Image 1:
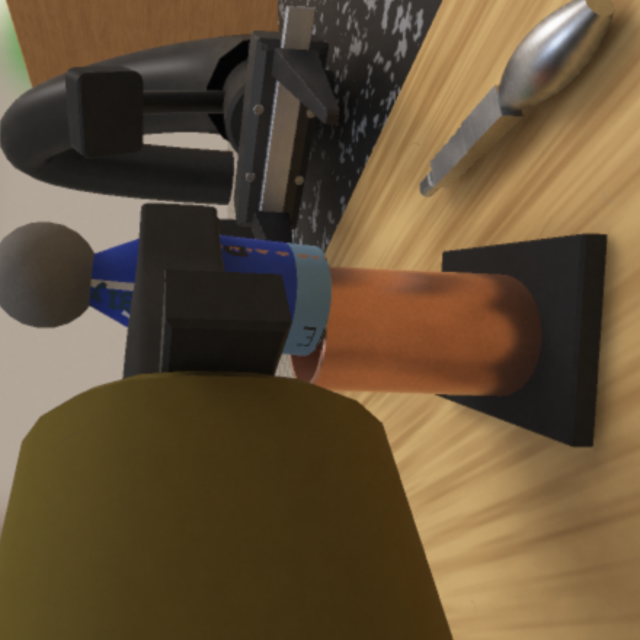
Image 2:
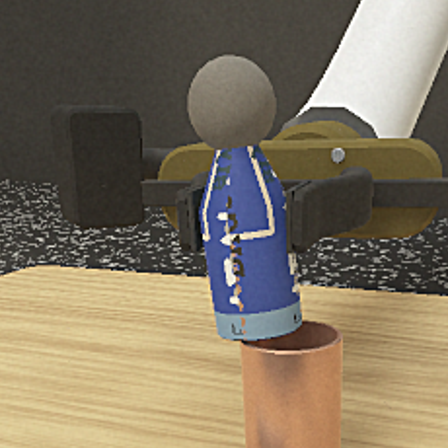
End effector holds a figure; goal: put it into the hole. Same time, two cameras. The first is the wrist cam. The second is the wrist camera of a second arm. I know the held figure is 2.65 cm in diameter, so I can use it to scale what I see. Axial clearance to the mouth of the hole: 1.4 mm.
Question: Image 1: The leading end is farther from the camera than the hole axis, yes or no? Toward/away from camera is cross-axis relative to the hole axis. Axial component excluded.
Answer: No

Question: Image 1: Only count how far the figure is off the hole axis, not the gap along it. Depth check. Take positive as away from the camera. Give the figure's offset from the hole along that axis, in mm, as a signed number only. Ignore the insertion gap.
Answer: -7.5

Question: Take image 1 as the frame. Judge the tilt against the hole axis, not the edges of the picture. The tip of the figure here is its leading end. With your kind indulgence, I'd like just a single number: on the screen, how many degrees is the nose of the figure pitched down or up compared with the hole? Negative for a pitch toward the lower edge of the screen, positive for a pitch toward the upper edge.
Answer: -3°

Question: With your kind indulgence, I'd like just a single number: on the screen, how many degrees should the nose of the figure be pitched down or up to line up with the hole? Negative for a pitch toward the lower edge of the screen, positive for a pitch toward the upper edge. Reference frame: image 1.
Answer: +3°

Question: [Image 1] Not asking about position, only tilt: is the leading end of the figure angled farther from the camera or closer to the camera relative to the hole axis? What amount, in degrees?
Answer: Farther, 5 degrees

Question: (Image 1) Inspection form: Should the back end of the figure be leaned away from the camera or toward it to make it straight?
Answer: The back end should be leaned 5° away from the camera.

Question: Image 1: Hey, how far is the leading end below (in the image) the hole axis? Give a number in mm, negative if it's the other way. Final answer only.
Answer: -6.6
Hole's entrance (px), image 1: (304, 327)
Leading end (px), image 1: (309, 301)
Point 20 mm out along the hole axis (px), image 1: (227, 324)
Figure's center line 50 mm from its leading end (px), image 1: (100, 280)
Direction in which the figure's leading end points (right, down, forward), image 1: [0.98, 0.09, 0.15]
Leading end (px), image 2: (260, 328)
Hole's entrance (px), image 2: (291, 334)
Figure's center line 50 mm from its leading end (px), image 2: (237, 154)
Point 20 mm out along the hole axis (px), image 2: (290, 269)
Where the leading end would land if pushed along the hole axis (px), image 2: (260, 333)
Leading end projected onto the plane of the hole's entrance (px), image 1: (314, 301)

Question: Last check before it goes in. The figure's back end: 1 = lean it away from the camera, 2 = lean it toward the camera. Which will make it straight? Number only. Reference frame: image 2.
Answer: 2

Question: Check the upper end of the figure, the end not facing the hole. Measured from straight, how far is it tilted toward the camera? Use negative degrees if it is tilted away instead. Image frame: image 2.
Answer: -2°
